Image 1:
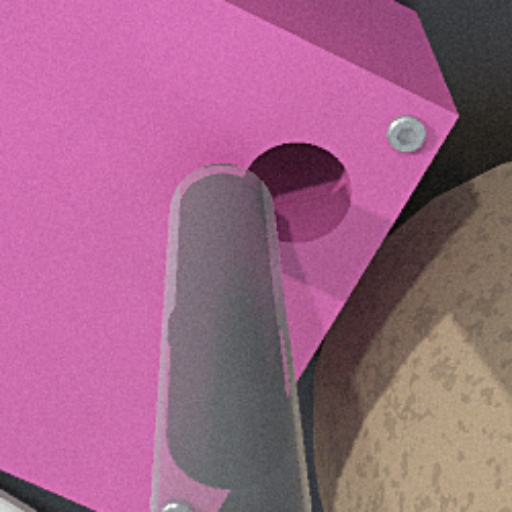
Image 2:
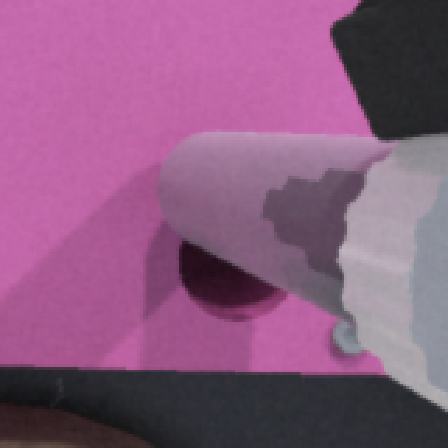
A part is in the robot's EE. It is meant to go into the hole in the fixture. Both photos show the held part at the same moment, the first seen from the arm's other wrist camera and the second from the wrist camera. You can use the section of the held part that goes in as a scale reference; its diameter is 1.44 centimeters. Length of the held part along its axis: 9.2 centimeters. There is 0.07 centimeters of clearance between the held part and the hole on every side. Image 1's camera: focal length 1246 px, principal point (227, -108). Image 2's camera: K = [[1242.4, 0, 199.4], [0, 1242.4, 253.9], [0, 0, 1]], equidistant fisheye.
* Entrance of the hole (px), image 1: (296, 193)
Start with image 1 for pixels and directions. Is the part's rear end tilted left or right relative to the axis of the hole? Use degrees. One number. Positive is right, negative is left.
1
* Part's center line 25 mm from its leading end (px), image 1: (224, 301)
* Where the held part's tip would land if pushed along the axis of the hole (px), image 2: (207, 186)
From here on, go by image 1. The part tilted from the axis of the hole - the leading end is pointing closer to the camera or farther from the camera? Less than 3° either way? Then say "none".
Farther
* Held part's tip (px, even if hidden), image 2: (213, 188)
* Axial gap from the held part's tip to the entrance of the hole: 5.2 mm
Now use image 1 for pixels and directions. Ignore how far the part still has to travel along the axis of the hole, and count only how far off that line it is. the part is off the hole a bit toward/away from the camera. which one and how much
toward, 0.7 mm
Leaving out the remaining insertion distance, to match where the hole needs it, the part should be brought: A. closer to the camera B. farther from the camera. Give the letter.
B
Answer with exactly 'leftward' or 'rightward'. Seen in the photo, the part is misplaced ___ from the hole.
leftward
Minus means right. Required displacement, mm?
-10.5 mm
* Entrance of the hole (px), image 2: (239, 261)
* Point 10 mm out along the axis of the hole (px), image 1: (299, 229)
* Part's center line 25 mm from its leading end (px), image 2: (262, 201)
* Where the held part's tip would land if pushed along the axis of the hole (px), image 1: (222, 191)
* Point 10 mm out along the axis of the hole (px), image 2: (252, 271)
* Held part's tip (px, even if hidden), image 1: (221, 209)
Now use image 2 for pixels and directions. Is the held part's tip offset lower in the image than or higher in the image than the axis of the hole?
Higher
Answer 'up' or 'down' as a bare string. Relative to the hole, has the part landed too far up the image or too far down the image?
up
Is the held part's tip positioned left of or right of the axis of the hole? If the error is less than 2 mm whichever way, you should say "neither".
Left
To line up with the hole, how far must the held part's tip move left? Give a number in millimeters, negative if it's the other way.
-4.1
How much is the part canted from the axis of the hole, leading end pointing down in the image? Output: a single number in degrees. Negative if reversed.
0
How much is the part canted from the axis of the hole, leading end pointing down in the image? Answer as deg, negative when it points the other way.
0
